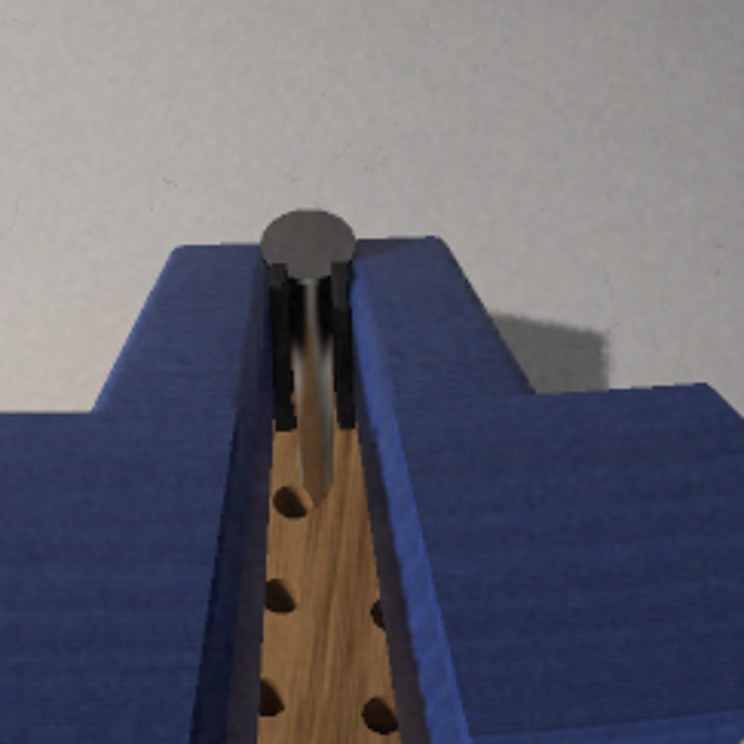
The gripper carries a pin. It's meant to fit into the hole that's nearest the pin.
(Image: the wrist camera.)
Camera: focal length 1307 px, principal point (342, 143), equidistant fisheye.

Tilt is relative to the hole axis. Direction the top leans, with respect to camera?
Toward the camera.

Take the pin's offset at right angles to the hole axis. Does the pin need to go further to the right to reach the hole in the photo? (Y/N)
N

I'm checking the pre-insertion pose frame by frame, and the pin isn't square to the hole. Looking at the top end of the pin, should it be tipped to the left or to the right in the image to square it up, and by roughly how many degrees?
To the right, about 10°

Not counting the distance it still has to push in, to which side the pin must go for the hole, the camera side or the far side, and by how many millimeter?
To the far side, 4 mm.

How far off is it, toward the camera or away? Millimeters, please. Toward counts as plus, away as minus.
+4 mm

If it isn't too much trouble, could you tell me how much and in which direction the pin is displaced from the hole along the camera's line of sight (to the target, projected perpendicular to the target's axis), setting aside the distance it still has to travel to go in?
4 mm toward the camera
